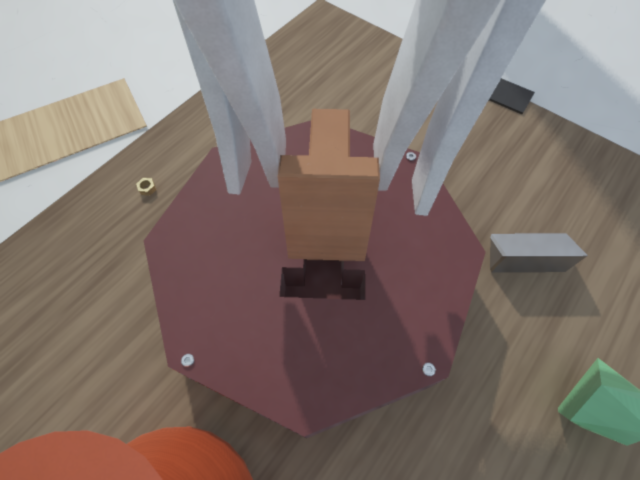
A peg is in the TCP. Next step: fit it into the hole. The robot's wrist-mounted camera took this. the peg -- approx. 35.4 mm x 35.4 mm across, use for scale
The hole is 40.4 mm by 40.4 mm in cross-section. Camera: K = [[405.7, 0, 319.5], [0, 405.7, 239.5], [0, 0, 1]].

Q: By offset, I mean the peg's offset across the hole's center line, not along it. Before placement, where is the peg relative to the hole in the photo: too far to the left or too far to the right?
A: It's too far to the right.
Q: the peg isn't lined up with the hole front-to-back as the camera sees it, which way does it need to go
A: forward, toward the camera
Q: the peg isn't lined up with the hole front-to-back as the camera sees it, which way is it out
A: back, away from the camera
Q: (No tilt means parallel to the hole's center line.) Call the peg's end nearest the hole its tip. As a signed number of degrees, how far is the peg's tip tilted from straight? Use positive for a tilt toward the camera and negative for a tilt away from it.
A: +5°
